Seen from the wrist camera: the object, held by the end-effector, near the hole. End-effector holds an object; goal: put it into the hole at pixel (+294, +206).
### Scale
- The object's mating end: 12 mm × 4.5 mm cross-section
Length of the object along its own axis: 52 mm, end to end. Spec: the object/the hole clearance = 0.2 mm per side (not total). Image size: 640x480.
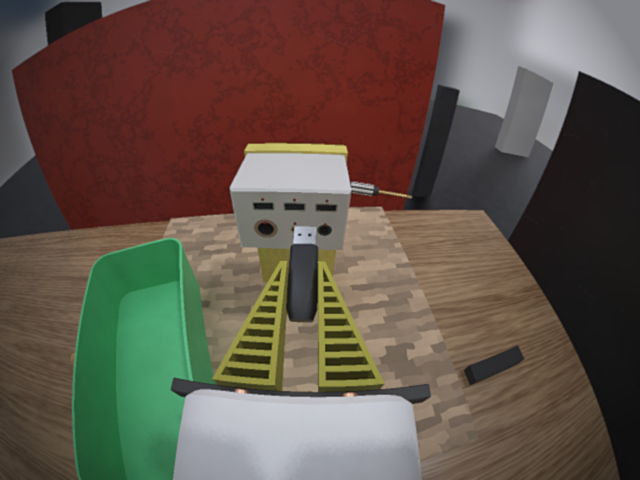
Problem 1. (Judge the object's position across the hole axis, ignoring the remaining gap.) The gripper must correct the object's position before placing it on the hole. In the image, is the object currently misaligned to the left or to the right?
To the right
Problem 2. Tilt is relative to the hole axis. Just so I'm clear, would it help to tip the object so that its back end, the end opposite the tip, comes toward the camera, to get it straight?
Yes
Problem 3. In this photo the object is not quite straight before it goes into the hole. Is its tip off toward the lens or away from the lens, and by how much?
Toward the lens, 14°
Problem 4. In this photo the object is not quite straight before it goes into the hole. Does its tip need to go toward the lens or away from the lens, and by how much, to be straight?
Away from the lens, 14°
